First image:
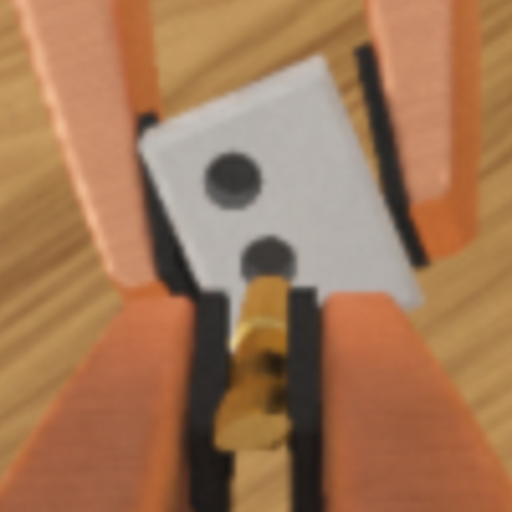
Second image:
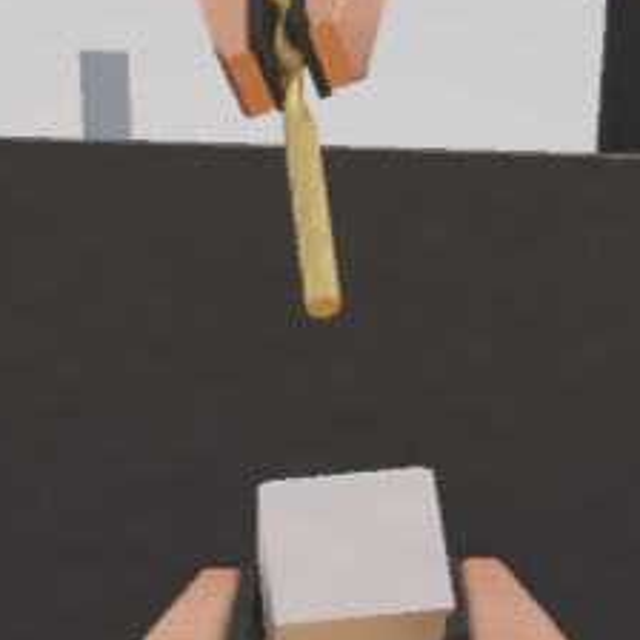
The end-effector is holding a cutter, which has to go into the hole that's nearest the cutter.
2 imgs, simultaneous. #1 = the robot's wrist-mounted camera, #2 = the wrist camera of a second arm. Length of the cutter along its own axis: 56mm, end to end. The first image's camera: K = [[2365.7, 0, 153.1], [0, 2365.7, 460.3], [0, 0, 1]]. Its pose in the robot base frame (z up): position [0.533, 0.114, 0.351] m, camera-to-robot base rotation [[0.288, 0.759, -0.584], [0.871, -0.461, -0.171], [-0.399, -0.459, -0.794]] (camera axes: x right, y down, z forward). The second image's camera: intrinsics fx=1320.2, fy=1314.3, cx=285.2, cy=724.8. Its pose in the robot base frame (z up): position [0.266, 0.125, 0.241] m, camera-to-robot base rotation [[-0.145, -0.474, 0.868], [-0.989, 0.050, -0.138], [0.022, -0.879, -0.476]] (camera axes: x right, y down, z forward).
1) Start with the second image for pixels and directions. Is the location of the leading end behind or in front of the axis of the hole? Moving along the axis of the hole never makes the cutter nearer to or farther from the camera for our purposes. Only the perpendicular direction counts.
In front

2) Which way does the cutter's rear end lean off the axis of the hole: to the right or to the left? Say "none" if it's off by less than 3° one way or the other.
none

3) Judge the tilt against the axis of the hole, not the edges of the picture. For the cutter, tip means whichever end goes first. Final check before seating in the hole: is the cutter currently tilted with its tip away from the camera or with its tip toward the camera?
It is tilted with its tip 2° away from the camera.

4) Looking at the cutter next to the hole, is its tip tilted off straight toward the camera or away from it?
Its tip is tilted off away from the camera.
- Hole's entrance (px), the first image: (268, 265)
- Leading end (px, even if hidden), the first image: (269, 301)
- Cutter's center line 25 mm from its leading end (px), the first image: (263, 348)
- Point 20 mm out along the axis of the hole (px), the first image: (269, 300)
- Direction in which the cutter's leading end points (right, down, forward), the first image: [0.06, -0.19, 0.98]
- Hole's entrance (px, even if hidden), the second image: (358, 529)
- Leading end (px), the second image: (323, 309)
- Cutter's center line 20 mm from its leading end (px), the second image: (304, 164)
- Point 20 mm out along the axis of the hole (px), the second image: (335, 373)
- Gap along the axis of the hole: 27.9 mm
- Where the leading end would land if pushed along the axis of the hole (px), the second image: (354, 525)
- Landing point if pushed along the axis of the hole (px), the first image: (269, 252)

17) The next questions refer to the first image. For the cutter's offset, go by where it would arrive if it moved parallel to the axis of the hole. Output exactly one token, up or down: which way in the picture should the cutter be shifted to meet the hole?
down

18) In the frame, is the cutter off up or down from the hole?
up
